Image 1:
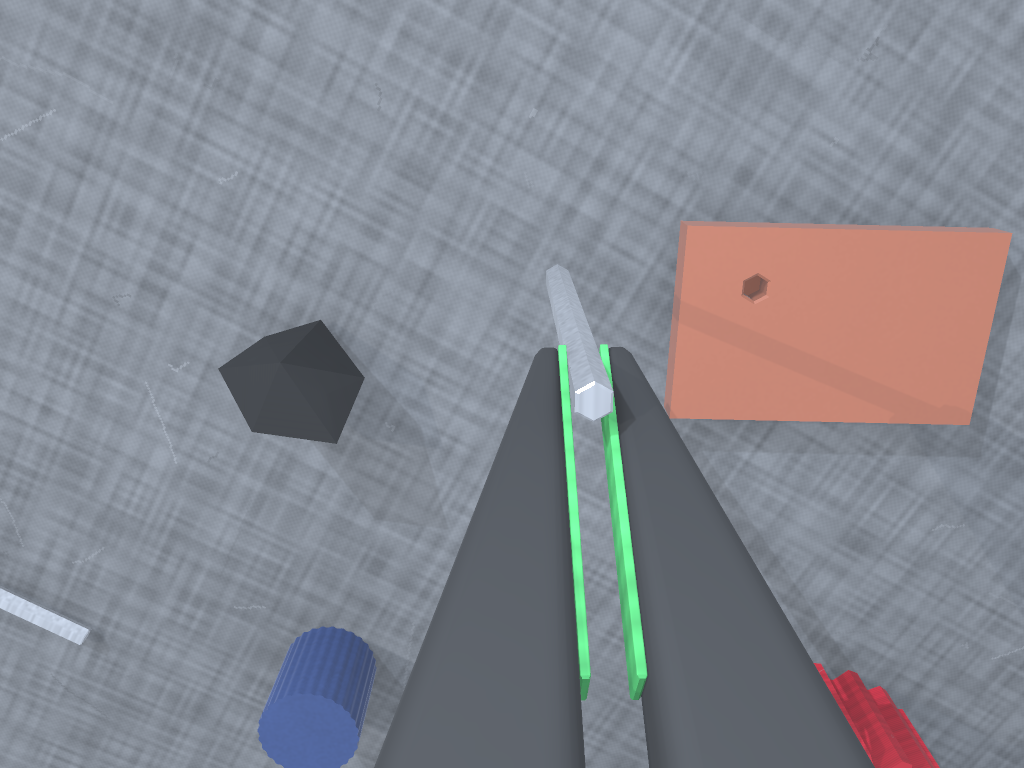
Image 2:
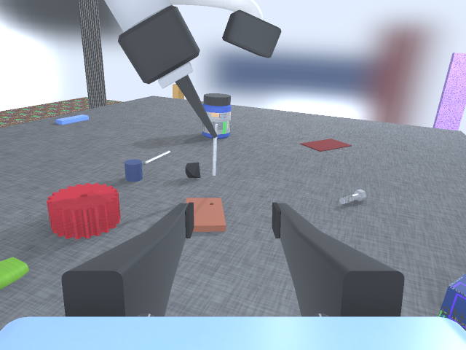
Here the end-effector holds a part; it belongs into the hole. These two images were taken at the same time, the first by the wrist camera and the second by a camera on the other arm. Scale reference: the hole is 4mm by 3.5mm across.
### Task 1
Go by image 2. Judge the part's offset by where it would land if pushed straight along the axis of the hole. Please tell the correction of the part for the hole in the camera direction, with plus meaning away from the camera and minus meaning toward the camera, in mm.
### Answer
-31 mm

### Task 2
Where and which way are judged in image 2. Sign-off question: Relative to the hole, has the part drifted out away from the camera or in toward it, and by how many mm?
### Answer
Out away from the camera, 31 mm

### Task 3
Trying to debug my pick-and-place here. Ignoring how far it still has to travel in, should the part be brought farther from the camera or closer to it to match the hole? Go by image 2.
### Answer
Closer

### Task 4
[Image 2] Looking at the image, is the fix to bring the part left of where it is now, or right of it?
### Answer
The fix is to bring it left.
